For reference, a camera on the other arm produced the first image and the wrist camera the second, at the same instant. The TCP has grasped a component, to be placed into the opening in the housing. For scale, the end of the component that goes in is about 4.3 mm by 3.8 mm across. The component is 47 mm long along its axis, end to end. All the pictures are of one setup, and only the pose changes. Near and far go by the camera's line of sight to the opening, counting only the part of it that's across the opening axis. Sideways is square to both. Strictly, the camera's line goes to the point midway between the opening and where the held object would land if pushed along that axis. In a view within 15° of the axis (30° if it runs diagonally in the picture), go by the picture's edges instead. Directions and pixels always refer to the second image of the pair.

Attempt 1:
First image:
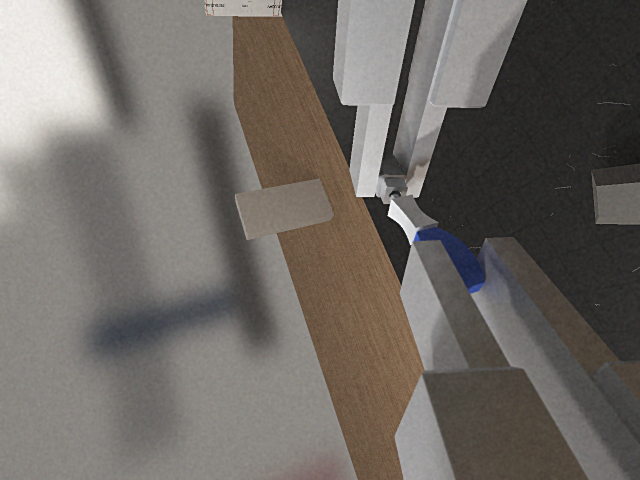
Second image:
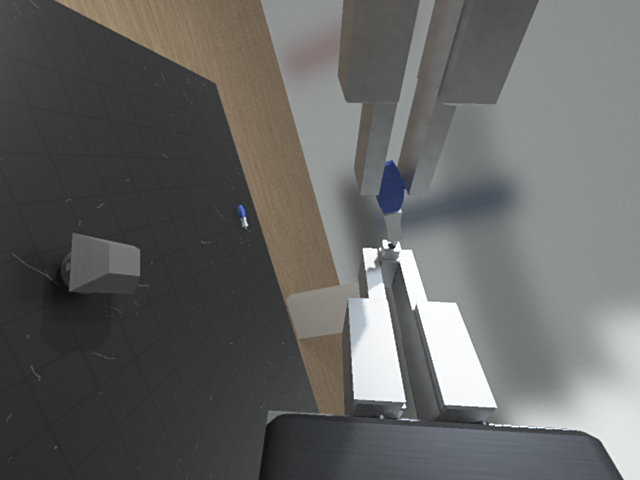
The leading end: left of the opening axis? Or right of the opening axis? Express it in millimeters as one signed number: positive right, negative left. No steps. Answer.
1.4

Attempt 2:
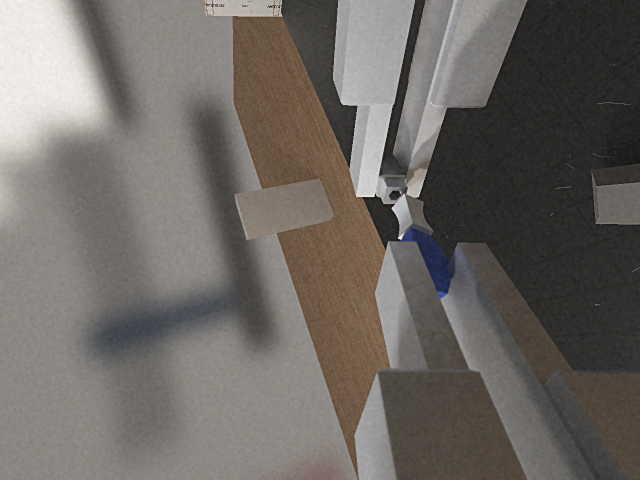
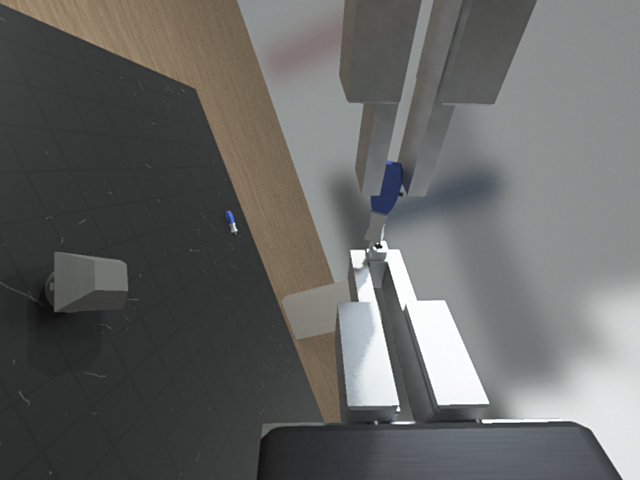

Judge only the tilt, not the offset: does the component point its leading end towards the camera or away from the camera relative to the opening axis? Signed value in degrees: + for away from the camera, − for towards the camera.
-6

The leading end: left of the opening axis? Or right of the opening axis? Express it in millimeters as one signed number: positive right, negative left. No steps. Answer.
-3.6

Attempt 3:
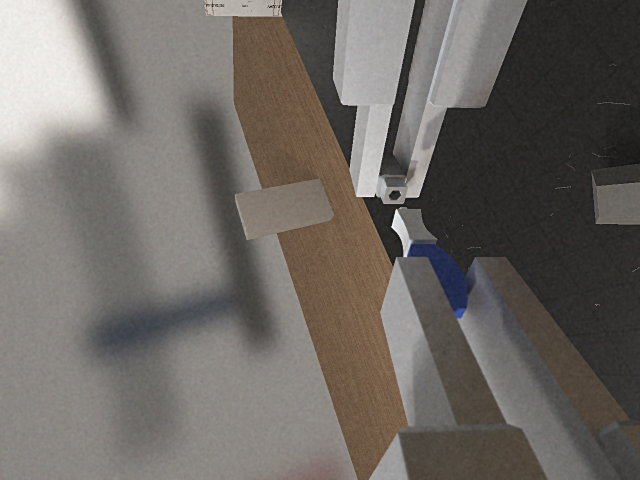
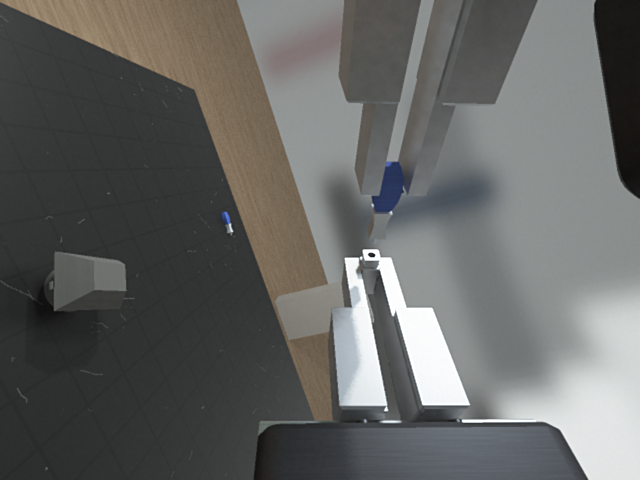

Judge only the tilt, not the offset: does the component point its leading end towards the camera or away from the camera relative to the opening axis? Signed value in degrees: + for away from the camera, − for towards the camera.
0

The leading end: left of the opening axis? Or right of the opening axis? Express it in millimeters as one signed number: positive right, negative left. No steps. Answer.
0.0

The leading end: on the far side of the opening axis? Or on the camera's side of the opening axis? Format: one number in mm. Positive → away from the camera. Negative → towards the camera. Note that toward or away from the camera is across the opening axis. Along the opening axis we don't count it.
0.0

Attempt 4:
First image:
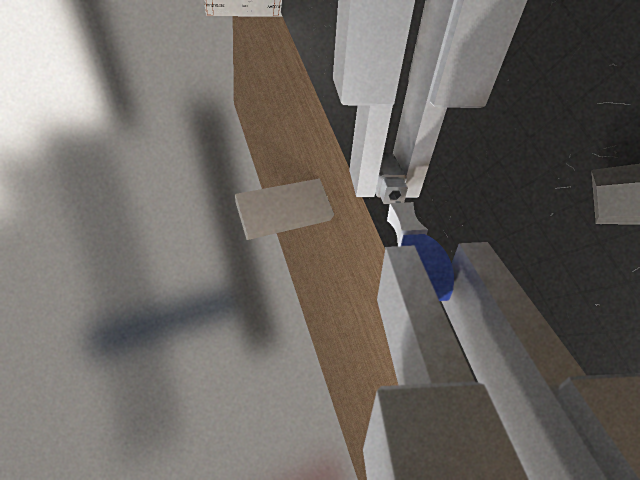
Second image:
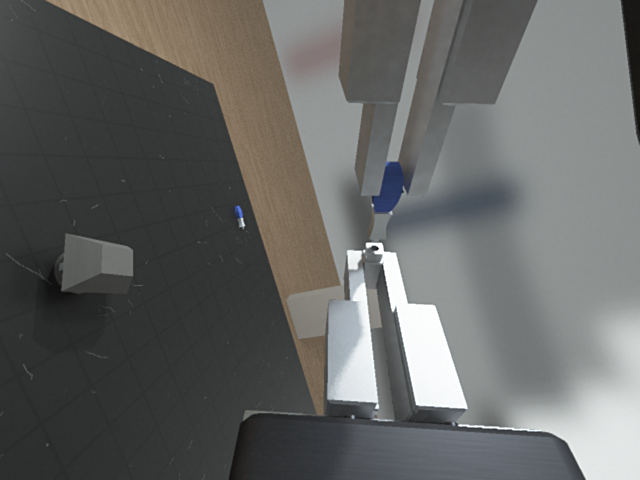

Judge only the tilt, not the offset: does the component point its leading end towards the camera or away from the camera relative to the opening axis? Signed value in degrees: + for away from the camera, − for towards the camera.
0

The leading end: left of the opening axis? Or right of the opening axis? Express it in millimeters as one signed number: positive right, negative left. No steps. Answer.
-0.9

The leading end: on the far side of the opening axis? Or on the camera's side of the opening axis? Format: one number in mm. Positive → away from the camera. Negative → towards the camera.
2.1
